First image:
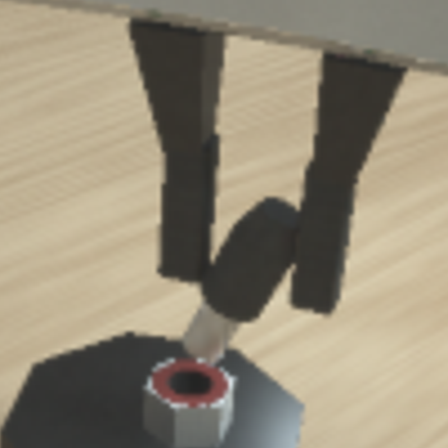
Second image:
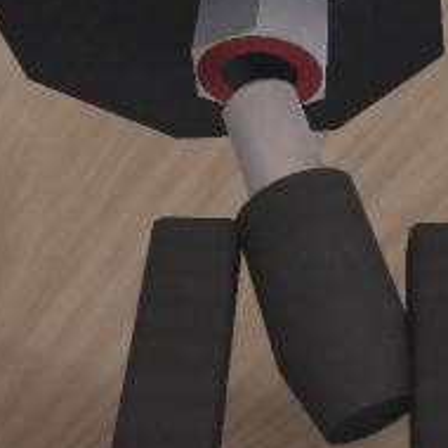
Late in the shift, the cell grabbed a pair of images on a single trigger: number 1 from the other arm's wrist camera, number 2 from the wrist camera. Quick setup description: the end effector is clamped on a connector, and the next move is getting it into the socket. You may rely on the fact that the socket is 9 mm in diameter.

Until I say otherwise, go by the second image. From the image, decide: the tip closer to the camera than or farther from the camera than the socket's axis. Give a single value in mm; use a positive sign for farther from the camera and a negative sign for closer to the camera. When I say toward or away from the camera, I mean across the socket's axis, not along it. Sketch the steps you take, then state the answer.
The second image: tip at (256, 95), socket at (259, 75)
The first image: tip at (199, 350), socket at (190, 383)
Let g be the gap along the axis, d the offset away from the second image's camera, and s the offset to the right in the second image
s ≈ -0.1 mm
In the second image it looks 2.2 mm out along the axis: 0.81 g + 0.58 d = 2.2
In the first image it looks 6.3 mm out along the axis: 0.81 g - 0.54 d - 0.21 s = 6.3
Solving: g = 5.3 mm, d = -3.6 mm
Answer: -3.6

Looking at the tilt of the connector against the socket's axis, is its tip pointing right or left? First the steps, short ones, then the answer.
Tip at (256, 95)
30 mm back along its center line: (349, 359)
If it were straight, that would be at (224, 383)
The difference has a component of 122.6 px right
At about 11.23 px/mm, that's 122.6 / 11.23 = 10.9 mm
Its tail end leans asin(10.9 / 30) = 21° that way, so its tip points left
Answer: Left

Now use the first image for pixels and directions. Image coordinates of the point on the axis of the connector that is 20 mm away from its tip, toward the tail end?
(244, 275)

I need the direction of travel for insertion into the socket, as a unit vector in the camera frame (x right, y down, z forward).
[-0.04, 0.75, 0.66]

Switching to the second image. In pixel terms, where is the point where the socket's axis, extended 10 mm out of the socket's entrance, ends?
(251, 150)

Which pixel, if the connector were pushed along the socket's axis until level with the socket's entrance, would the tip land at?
(260, 56)

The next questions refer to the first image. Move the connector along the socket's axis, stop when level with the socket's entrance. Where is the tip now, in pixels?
(197, 373)
